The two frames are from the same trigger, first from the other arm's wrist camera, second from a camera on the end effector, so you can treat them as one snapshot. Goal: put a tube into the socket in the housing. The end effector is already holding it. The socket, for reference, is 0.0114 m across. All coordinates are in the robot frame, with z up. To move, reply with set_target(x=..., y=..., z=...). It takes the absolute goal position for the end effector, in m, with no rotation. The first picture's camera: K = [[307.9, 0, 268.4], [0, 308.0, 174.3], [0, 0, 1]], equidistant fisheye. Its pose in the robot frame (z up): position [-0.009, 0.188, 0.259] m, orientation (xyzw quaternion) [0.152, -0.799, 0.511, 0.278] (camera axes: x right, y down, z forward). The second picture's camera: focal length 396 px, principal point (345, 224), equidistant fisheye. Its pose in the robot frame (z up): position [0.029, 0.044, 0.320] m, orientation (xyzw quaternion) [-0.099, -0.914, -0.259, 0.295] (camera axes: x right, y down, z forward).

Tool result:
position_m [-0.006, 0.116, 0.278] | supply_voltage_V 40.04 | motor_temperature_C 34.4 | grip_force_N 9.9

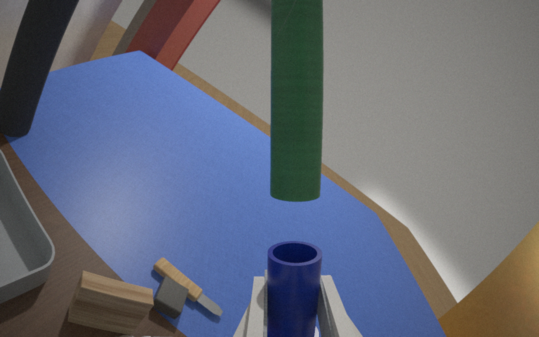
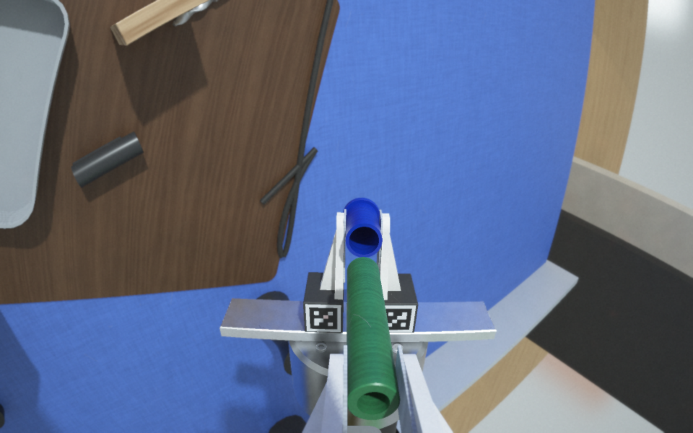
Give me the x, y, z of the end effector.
[-0.006, 0.116, 0.278]

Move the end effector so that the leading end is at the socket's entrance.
set_target(x=-0.017, y=0.115, z=0.265)
